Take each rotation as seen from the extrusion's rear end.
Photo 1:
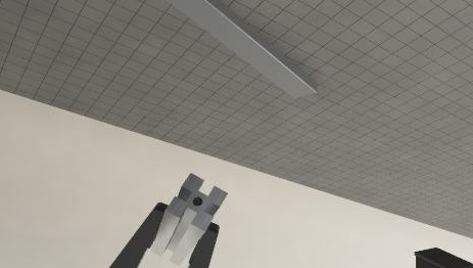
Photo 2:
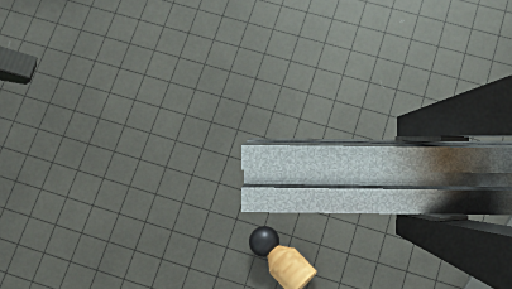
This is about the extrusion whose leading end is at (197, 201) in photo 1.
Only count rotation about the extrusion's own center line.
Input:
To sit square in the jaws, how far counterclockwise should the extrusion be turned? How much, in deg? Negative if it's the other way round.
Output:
-7
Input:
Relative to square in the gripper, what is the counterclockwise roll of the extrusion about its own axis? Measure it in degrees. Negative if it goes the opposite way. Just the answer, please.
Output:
7
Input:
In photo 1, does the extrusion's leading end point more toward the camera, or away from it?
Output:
toward
